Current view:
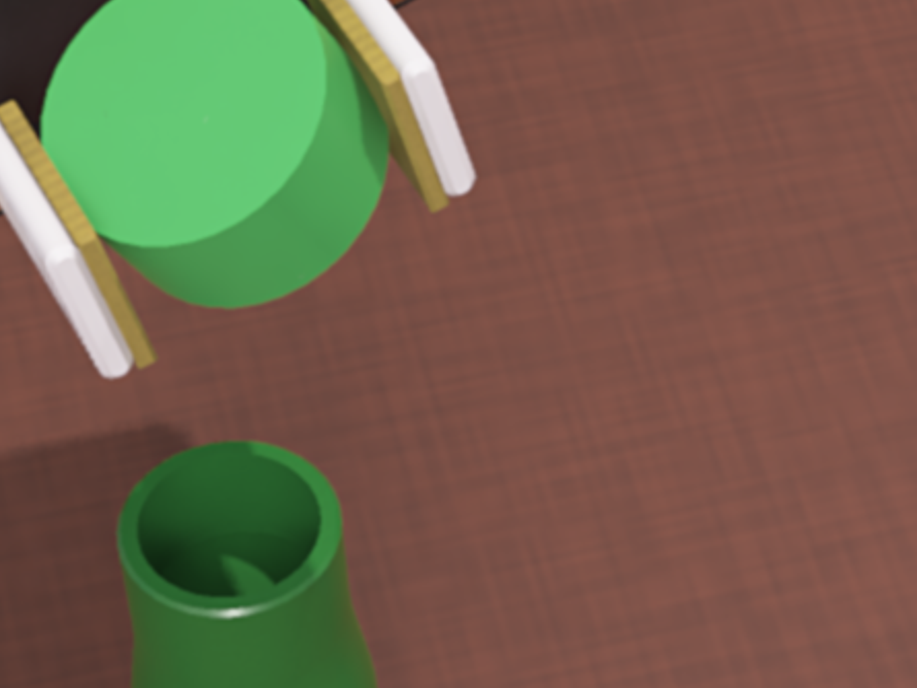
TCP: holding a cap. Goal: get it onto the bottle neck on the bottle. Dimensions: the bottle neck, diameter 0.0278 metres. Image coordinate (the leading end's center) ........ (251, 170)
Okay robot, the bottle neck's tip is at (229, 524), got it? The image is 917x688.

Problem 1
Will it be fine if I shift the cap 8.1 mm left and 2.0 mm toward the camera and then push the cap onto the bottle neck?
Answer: Not yet. Swing the cap's rear end 21 degrees right and 14 degrees away from the camera, pivoting on its leading end. Then make that move, and guide it straight on.
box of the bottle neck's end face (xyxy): [121, 441, 336, 609]
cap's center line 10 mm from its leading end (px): (212, 132)
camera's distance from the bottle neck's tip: 48.6 cm
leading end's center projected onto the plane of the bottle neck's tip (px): (293, 502)
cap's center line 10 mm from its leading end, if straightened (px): (243, 108)
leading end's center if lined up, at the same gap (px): (180, 192)
